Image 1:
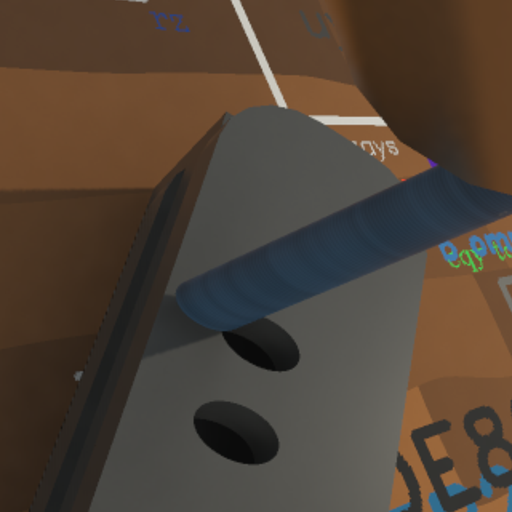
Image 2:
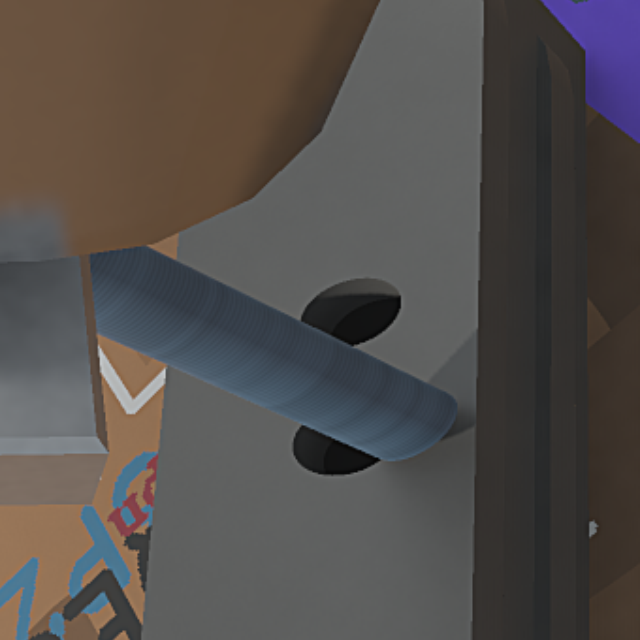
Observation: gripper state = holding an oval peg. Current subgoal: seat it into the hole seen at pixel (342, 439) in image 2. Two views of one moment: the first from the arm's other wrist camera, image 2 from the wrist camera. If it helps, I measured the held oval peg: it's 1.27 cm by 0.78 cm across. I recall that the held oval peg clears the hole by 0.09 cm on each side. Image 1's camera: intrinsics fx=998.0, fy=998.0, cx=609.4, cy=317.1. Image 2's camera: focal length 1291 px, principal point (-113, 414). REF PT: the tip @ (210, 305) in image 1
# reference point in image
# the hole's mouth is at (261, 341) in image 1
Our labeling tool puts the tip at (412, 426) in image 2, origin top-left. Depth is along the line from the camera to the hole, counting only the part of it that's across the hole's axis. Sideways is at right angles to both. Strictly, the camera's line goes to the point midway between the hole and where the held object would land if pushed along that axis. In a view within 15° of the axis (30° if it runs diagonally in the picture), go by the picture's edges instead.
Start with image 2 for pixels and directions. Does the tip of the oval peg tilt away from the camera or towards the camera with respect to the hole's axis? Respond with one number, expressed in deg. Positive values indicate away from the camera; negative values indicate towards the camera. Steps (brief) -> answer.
Tip at (412, 426)
30 mm back along its center line: (229, 341)
If it were straight, that would be at (272, 343)
The difference has a component of 42.2 px away from the camera
At about 7.21 px/mm, that's 42.2 / 7.21 = 5.9 mm
Its tail end leans asin(5.9 / 30) = 11° that way, so its tip points towards the camera
Answer: -11
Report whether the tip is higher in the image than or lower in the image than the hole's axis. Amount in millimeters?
5.6 mm higher
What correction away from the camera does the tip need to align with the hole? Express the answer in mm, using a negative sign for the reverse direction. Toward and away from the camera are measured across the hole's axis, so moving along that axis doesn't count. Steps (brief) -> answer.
Image 2: tip at (412, 426), hole at (342, 439)
Image 1: tip at (210, 305), hole at (261, 341)
Let g be the gap along the axis, d the offset away from image 2's camera, and s the offset downward in image 2
s ≈ -5.6 mm
In image 2 it looks -6.1 mm out along the axis: 0.57 g + 0.82 d + 0.02 s = -6.1
In image 1 it looks -9.3 mm across the axis (down is positive): 1.0 d + 0.06 s = -9.3
Solving: g = 2.4 mm, d = -9.0 mm
Answer: 9.0
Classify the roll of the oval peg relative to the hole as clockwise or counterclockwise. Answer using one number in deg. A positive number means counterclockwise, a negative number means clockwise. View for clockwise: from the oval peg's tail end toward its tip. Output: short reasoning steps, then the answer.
Across its tip, its midline runs from (407, 398) to (416, 454)
Matched to the hole, that would run from (414, 396) to (410, 456)
So it's rolled about 14° counterclockwise
Answer: 14
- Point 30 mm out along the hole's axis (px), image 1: (367, 260)
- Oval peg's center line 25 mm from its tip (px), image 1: (322, 256)
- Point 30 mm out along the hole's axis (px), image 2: (203, 363)
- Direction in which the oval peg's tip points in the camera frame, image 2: [0.85, 0.32, 0.43]
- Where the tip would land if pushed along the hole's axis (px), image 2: (422, 432)
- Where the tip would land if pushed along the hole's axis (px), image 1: (202, 312)
